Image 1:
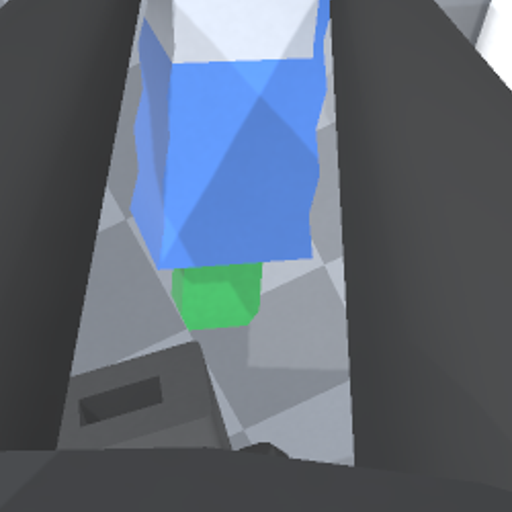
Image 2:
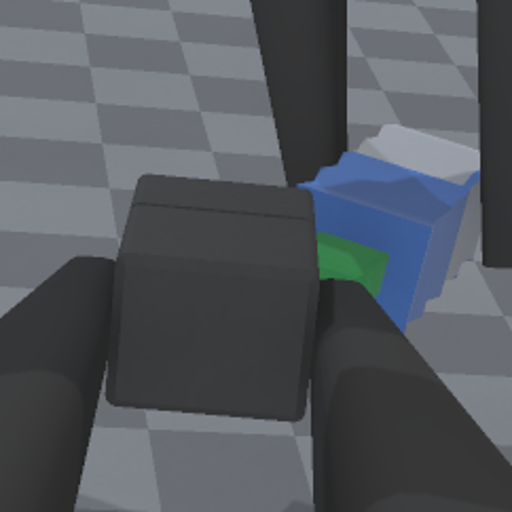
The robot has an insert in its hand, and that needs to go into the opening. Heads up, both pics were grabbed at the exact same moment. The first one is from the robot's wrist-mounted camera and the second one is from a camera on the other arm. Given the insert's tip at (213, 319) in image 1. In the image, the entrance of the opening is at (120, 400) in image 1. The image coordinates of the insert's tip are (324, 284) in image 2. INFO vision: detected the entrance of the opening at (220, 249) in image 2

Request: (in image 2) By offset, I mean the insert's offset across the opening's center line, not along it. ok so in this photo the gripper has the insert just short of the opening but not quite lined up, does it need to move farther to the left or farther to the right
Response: farther to the left
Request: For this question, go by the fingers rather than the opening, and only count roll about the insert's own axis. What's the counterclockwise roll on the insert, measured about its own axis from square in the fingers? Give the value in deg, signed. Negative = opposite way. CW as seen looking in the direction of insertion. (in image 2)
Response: 16
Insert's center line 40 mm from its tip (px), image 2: (430, 189)
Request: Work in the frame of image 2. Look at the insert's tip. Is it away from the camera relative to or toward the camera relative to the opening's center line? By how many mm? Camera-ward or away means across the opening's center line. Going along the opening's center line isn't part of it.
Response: Away, 4.2 mm
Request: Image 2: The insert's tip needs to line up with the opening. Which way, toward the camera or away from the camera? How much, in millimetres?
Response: Toward, 4.2 mm
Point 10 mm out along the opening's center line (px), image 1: (87, 301)
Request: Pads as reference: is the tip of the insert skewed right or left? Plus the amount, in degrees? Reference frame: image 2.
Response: 0 degrees
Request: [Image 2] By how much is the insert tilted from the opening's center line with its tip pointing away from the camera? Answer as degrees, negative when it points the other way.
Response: -2
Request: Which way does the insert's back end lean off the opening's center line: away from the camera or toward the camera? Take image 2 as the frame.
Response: Away
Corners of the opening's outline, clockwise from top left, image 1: (78, 399), (159, 375), (163, 402), (80, 427)
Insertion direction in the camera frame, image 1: [0.23, 0.90, 0.36]
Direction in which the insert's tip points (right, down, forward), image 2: [-0.30, 0.23, -0.93]
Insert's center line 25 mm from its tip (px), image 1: (231, 47)
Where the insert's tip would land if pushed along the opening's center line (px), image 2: (325, 295)
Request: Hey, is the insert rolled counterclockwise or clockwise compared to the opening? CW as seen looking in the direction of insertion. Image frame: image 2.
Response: Counterclockwise
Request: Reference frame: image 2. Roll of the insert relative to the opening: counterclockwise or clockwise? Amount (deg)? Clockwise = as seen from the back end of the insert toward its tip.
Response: Counterclockwise, 8 degrees
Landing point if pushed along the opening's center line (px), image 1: (222, 349)
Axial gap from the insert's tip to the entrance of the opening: 3.1 mm
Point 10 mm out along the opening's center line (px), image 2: (222, 217)
